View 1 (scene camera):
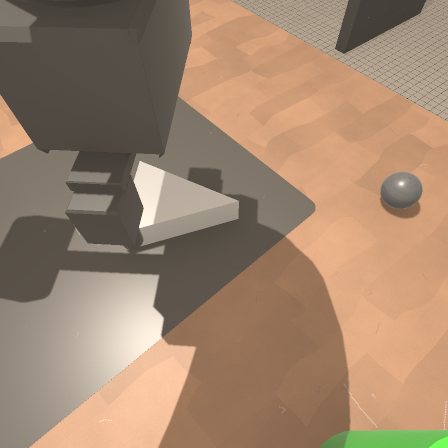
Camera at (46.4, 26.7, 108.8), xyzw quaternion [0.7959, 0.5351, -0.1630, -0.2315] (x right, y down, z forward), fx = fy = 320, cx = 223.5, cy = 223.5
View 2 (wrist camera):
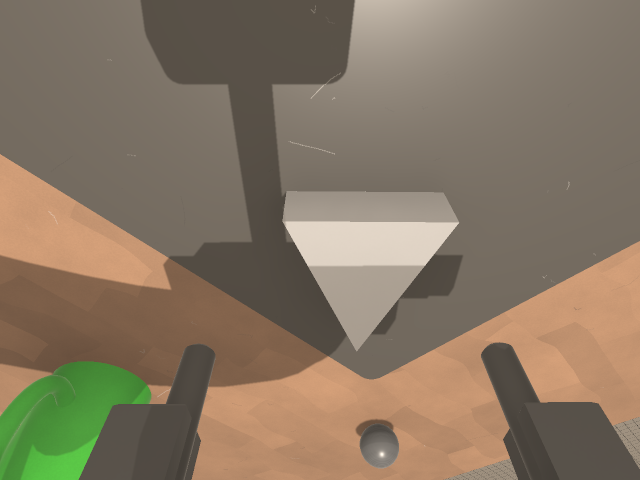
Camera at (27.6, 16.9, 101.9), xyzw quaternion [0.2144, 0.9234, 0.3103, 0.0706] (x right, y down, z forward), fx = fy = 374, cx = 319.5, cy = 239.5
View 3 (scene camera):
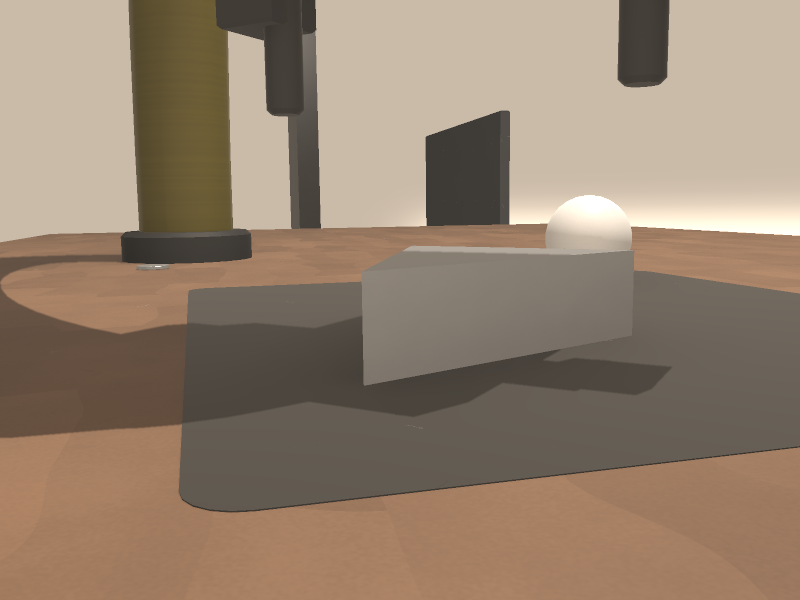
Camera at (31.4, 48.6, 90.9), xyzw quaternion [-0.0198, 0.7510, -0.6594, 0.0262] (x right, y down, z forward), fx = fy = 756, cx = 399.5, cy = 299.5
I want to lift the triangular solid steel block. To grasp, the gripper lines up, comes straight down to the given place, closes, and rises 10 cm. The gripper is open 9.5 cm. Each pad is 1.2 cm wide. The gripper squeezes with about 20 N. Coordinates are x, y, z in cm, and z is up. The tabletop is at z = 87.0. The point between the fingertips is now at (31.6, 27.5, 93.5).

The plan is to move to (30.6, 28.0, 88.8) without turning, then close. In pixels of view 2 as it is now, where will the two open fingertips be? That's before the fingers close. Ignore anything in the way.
(263, 264) and (469, 263)

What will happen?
It's held firmly, and lifts cleanly.

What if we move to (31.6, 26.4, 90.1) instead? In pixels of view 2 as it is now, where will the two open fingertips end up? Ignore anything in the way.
(218, 268) and (446, 267)

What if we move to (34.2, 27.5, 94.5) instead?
(150, 394) and (416, 392)

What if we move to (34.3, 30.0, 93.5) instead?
(198, 401) and (427, 400)

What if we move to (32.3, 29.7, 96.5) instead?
(217, 466) and (502, 465)
